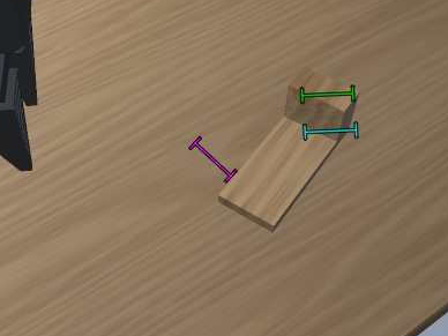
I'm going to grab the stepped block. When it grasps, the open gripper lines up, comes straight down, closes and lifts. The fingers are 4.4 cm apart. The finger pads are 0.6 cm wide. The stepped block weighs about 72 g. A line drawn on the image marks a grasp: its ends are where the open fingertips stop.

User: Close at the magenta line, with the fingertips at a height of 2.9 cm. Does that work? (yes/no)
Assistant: no
